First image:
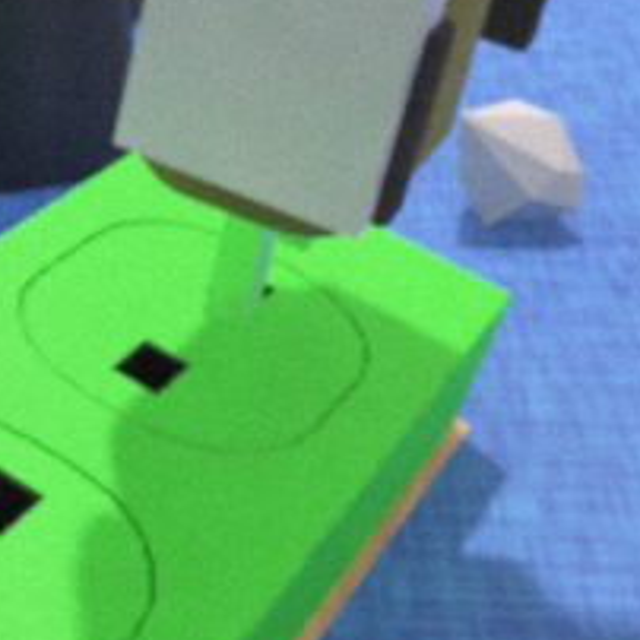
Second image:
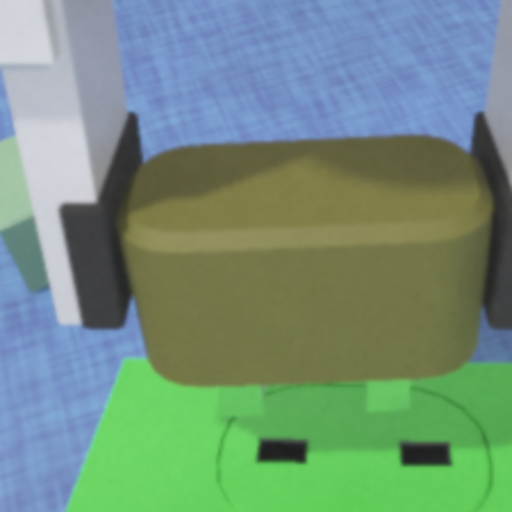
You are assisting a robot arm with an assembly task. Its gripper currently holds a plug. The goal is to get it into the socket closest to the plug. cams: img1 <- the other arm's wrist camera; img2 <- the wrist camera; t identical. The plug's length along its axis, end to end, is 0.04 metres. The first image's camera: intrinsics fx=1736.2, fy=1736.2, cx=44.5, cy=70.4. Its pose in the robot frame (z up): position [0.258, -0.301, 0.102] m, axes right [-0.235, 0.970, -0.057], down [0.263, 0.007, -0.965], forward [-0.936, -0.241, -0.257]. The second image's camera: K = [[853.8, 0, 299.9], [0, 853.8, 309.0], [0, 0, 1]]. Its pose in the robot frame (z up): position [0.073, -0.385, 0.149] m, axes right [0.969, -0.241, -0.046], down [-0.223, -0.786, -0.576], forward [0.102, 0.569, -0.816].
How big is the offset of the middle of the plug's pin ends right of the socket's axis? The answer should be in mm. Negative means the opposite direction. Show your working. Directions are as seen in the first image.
Leading end at [266, 274], socket at [198, 325]
Gap along the axis ≈ 6.2 mm
Pushed straight in, it lands at [248, 320]
Its miss has a component of 45.5 px right
Scale that way ≈ 9.45 px/mm
Offset = 45.5 / 9.45 = 4.8 mm
=> 4.8

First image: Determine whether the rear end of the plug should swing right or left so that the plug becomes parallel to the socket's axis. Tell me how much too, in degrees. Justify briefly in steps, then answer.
Leading end at [266, 274]
10 mm back along its center line: [288, 190]
If it were straight, that would be at [297, 195]
The difference has a component of 9.7 px left
At about 9.71 px/mm, that's 9.7 / 9.71 = 1.0 mm
Its rear end leans asin(1.0 / 10) = 6° that way, so its leading end points right
=> Right, 6 degrees

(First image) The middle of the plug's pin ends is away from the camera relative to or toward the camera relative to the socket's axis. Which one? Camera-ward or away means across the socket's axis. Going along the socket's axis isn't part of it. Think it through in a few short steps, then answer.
The first image: leading end at [266, 274], socket at [198, 325]
The second image: leading end at [315, 406], socket at [353, 452]
Let g be the gap along the axis, d the offset away from the first image's camera, and s the offset to the right in the first image
s ≈ 4.8 mm
In the first image it looks 7.8 mm out along the axis: 0.86 g + 0.52 d - 0.01 s = 7.8
In the second image it looks -5.9 mm across the axis (right is positive): -0.97 d - 0.25 s = -5.9
Solving: g = 6.2 mm, d = 4.8 mm
=> Away

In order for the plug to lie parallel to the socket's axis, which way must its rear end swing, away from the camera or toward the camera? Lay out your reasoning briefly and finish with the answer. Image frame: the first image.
If it were straight, the plug would be seen about 61° from end-on
It's seen about 64° from end-on
Its rear end leans 64 - 61 = 3° away from the camera, so its leading end points toward the camera
=> Toward

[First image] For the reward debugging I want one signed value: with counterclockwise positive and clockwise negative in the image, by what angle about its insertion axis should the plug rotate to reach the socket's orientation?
-3°

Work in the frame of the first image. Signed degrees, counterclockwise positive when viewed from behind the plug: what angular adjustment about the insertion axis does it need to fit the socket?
-3

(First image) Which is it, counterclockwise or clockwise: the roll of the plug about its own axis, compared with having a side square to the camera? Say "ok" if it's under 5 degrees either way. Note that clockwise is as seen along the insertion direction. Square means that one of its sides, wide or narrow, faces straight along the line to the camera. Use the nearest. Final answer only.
Clockwise
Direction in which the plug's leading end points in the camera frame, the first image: [-0.18, 0.91, 0.36]
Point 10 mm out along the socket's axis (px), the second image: [354, 401]
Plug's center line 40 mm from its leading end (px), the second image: [302, 180]
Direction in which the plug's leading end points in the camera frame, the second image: [0.05, 0.77, 0.63]
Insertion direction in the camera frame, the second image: [0.03, 0.84, 0.55]
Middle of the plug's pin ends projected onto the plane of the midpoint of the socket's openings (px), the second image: [316, 436]
